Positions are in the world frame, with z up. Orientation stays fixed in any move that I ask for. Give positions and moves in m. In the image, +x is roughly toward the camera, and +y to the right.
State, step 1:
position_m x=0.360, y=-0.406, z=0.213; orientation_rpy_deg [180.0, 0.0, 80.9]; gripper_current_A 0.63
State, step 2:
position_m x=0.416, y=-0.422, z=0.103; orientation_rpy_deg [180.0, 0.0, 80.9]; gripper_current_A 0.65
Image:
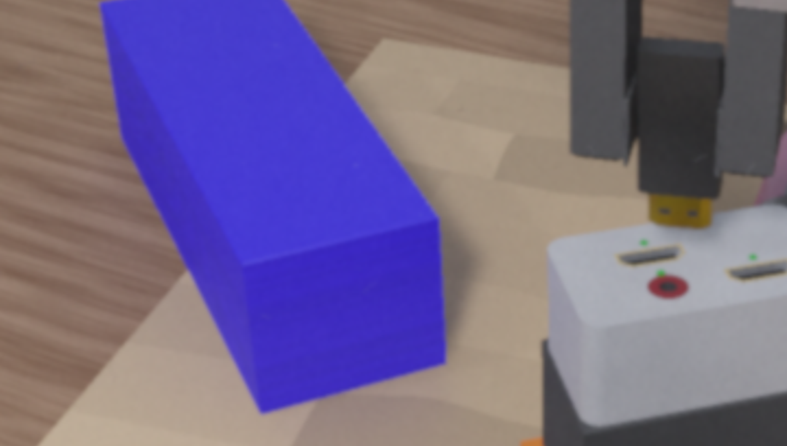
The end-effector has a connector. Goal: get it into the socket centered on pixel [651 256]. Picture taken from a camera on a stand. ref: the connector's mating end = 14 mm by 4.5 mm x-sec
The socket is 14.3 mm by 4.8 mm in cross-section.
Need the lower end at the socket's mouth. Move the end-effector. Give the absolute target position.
x=0.418, y=-0.428, z=0.095
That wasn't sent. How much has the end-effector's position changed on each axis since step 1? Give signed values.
x=0.056, y=-0.016, z=-0.110
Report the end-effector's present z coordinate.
0.103
